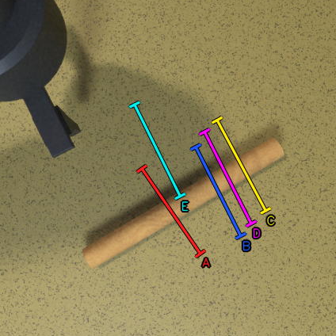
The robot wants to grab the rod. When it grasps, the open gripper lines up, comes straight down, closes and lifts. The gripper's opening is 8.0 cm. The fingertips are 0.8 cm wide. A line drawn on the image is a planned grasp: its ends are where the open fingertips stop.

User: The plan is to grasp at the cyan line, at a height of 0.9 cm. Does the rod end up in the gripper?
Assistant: No.
